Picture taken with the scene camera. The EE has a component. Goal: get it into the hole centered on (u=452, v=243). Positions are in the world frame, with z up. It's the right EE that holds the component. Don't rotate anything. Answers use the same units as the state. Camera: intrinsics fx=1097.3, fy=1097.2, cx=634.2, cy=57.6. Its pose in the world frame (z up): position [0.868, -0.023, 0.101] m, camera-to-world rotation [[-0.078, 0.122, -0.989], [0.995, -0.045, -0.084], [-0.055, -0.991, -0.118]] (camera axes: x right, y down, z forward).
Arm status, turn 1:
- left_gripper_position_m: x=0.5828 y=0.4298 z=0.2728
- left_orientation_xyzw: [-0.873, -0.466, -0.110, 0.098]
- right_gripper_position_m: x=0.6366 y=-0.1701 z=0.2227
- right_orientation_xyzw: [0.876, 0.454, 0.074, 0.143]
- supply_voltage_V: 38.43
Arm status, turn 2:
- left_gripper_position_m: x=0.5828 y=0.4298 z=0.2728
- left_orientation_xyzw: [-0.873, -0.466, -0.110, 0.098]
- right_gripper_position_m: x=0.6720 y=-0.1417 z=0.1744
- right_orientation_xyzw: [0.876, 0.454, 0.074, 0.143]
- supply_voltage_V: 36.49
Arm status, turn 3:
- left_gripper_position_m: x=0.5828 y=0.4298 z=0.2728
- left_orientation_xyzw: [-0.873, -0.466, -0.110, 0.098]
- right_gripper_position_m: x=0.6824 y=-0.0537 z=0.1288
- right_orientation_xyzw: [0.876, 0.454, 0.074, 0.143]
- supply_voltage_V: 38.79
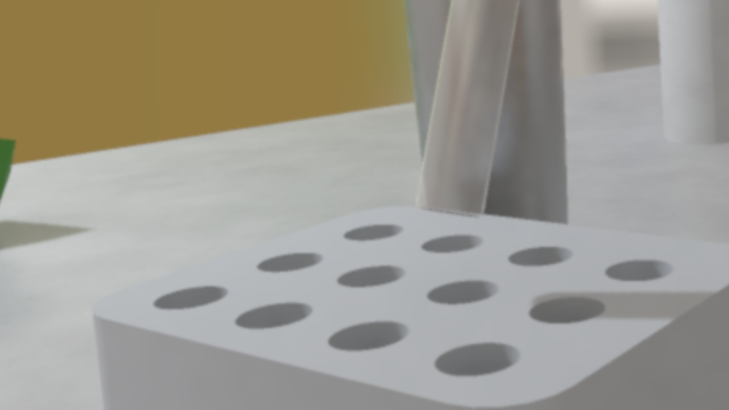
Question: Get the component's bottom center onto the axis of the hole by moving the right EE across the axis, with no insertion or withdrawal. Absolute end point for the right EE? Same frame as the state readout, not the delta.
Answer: x=0.6530 y=-0.0614 z=0.1288

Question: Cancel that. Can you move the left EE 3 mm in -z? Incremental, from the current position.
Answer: x=0.0000 y=0.0000 z=-0.0030

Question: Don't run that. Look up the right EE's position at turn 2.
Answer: x=0.6720 y=-0.1417 z=0.1744
